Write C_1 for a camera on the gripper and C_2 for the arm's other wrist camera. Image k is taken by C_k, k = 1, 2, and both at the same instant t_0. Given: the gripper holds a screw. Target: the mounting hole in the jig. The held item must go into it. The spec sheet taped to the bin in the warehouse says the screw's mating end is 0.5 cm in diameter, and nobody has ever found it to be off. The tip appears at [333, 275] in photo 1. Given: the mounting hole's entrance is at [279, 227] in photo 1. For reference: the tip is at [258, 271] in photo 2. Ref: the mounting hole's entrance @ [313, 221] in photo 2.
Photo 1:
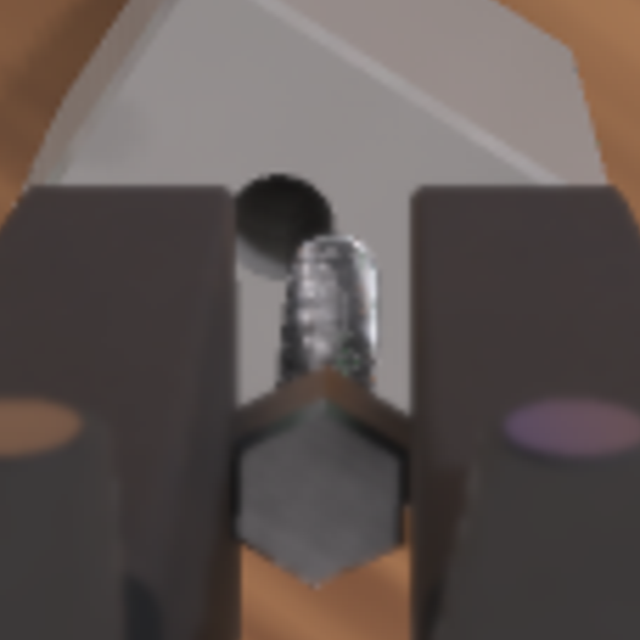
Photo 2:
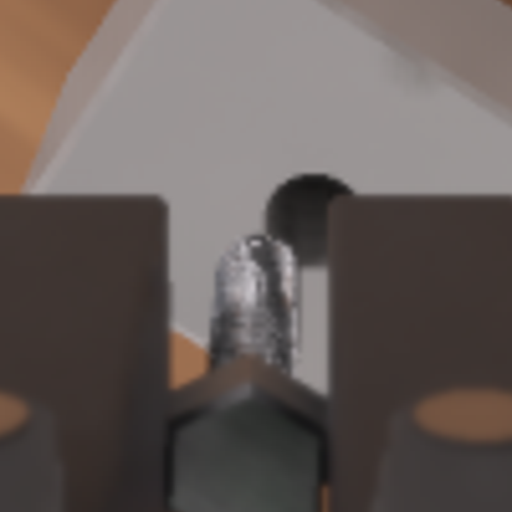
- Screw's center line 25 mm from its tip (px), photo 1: [322, 454]
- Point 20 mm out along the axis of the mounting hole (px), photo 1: [263, 349]
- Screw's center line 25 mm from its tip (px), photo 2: [248, 433]
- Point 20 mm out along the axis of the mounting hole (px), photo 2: [314, 330]
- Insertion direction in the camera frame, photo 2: [0.00, -0.24, 0.97]
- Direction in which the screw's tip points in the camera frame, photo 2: [0.00, -0.24, 0.97]
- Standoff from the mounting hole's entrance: 9.2 mm
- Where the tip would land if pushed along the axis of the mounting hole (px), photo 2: [261, 225]
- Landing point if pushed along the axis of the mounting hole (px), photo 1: [336, 224]

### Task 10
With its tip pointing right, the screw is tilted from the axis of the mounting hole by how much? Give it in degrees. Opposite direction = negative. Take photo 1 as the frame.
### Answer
0

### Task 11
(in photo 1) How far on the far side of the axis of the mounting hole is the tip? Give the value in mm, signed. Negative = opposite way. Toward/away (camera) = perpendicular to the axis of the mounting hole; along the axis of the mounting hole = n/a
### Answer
-0.5

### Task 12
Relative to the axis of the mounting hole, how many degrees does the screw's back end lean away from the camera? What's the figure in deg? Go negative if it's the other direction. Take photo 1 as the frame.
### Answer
0

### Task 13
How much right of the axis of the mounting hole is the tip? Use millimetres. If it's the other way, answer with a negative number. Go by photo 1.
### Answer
3.2

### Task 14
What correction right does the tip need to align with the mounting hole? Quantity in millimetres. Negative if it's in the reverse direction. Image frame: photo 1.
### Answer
-3.2

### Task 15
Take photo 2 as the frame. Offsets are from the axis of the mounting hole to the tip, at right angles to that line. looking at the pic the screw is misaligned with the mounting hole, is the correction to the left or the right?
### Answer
to the right

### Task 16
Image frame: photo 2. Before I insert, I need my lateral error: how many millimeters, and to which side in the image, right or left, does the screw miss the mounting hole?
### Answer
3.3 mm, left
